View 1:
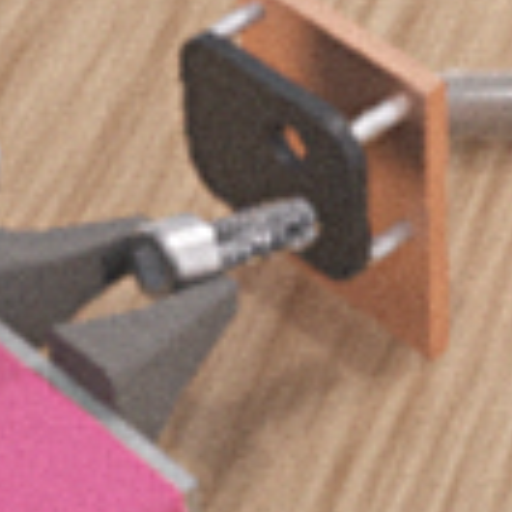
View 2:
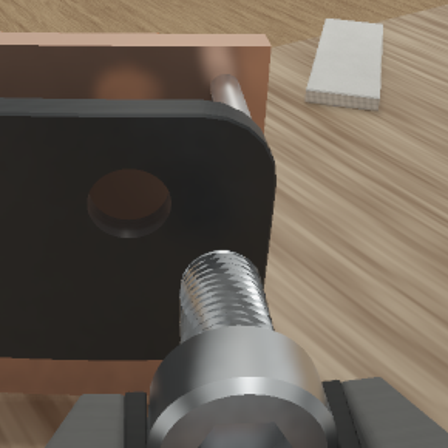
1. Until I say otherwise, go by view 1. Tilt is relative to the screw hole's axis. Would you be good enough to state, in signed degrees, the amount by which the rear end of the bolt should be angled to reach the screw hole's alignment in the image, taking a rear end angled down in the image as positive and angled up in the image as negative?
+13°
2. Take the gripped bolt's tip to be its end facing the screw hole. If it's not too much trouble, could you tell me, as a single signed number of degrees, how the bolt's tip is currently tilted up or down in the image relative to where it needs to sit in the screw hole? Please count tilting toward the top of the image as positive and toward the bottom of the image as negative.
-13°
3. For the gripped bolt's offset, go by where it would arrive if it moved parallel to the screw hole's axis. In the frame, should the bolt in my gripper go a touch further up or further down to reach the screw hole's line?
up
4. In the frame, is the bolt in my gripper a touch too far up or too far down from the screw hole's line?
down
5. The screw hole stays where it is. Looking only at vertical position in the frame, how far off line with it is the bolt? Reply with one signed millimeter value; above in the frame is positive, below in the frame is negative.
-16 mm
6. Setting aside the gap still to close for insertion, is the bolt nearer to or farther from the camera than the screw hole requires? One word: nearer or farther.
nearer
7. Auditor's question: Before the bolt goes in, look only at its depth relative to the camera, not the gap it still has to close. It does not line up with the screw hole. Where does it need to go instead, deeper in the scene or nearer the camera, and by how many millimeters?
Deeper in the scene, 2 mm
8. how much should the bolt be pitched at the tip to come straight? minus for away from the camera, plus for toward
+8°
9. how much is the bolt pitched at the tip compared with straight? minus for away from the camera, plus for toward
-8°
